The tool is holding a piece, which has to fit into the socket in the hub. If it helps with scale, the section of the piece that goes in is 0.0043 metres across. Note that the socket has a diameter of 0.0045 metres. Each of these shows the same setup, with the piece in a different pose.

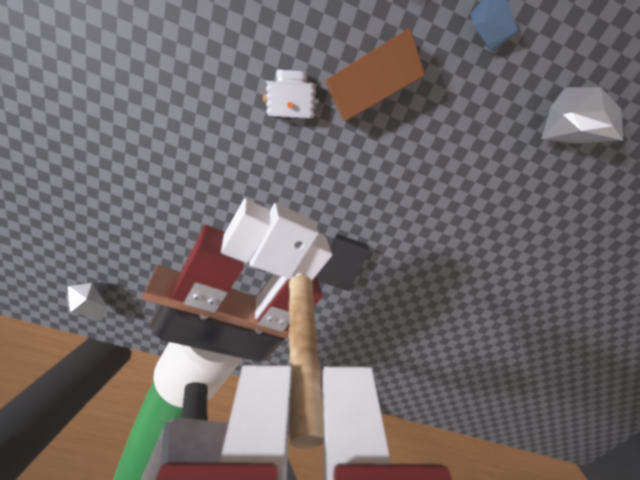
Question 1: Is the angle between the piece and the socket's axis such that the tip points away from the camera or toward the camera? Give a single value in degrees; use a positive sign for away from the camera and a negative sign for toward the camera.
-3
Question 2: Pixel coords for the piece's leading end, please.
[300, 276]
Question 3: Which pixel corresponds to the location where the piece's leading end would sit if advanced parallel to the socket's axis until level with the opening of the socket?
[293, 249]
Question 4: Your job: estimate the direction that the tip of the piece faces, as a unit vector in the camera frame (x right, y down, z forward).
[-0.06, -0.60, 0.80]
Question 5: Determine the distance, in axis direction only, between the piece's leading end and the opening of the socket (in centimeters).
2.17 cm

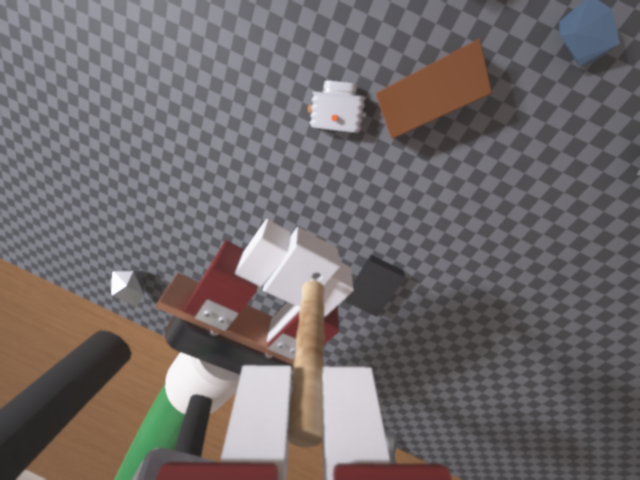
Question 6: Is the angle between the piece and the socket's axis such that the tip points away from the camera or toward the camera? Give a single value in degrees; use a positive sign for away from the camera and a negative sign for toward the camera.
0
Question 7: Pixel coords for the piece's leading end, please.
[313, 282]
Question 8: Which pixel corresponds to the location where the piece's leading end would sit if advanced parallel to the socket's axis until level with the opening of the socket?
[313, 278]
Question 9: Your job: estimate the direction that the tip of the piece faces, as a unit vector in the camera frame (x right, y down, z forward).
[0.04, -0.53, 0.85]
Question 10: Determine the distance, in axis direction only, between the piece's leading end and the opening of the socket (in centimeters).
0.33 cm

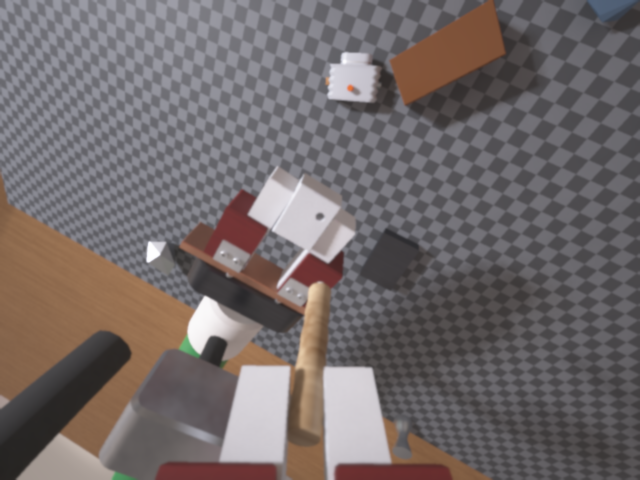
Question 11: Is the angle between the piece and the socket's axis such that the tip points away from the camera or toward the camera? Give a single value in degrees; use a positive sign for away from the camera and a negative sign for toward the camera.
1
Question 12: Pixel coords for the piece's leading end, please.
[320, 285]
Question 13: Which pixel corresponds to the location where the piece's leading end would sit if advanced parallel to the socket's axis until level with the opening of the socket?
[324, 252]
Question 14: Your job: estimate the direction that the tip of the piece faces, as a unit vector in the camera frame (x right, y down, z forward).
[0.10, -0.50, 0.86]
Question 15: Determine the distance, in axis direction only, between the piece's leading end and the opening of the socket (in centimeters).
2.76 cm

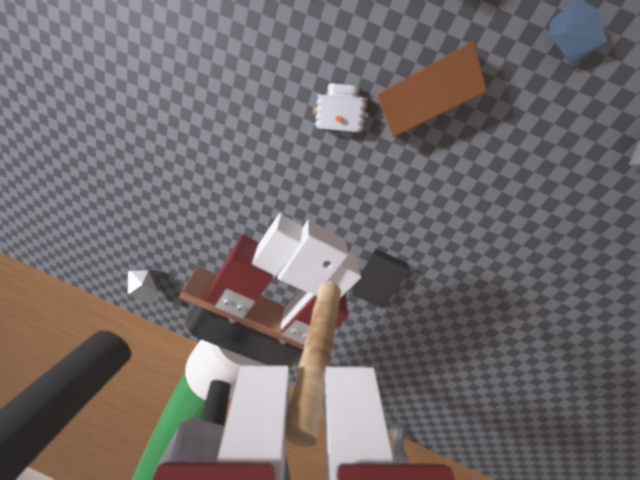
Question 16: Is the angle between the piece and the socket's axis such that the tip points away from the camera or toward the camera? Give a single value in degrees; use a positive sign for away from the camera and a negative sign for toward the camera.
2
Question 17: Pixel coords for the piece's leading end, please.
[331, 284]
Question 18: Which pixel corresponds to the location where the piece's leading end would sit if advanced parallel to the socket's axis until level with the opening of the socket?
[329, 263]
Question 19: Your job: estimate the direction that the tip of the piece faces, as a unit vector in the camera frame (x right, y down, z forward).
[0.18, -0.51, 0.84]
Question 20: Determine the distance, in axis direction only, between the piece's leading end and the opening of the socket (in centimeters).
1.65 cm

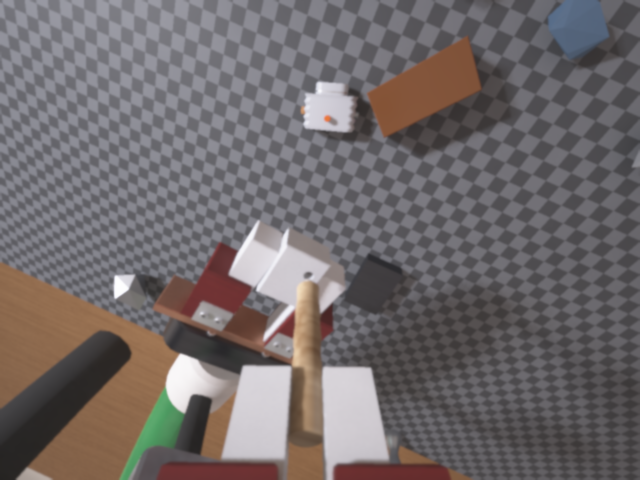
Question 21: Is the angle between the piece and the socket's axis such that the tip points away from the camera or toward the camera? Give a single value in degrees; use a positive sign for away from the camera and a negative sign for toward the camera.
0
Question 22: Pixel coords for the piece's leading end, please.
[308, 282]
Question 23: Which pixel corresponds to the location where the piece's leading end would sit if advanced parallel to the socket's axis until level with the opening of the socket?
[308, 275]
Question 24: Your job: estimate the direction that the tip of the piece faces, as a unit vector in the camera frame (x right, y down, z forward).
[0.00, -0.53, 0.85]
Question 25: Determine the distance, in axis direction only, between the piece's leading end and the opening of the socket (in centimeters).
0.51 cm

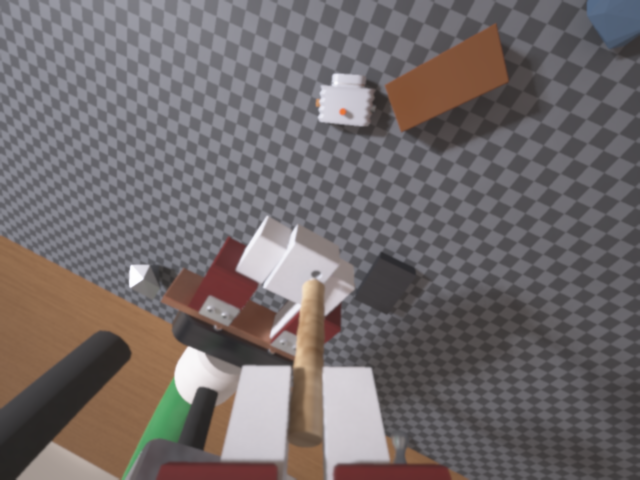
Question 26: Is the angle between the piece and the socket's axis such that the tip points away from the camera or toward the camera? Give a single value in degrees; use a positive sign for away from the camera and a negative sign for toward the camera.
0
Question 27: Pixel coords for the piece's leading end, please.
[314, 281]
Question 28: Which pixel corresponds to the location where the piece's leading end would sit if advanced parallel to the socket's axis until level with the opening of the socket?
[314, 277]
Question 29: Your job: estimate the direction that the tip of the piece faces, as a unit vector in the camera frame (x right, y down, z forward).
[0.04, -0.55, 0.84]
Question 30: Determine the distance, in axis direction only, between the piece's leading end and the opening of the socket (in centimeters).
0.27 cm

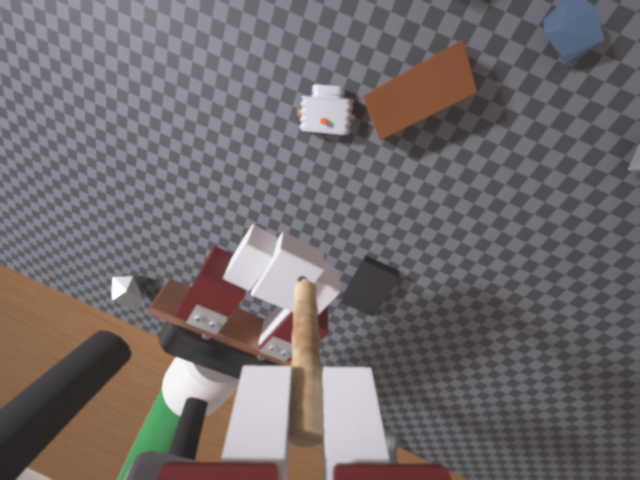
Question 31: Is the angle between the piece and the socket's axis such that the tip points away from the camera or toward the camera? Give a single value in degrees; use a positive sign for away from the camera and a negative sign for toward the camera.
0
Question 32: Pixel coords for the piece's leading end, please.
[305, 282]
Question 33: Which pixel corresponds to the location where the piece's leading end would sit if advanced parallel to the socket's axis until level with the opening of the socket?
[305, 277]
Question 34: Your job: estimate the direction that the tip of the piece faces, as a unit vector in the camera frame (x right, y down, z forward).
[-0.03, -0.53, 0.85]
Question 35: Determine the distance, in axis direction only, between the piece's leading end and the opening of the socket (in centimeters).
0.41 cm

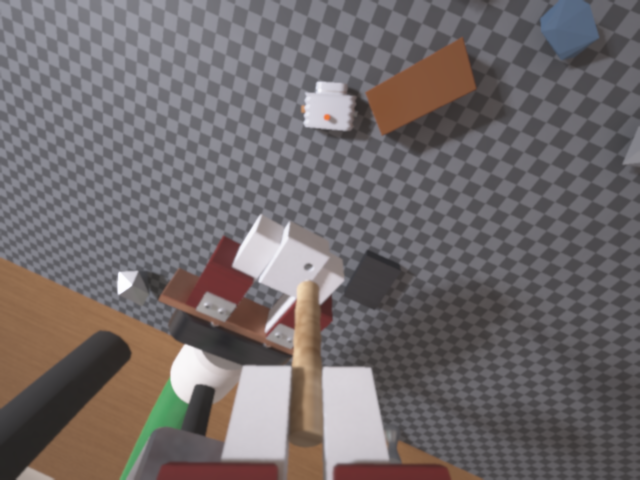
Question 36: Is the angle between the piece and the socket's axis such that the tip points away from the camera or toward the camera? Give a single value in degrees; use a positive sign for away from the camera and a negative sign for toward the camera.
0
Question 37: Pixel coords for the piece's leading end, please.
[308, 282]
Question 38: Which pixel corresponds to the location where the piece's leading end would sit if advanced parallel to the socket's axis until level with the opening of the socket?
[308, 267]
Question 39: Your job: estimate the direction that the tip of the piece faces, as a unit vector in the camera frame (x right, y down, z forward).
[0.00, -0.53, 0.85]
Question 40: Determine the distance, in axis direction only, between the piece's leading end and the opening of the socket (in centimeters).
1.17 cm
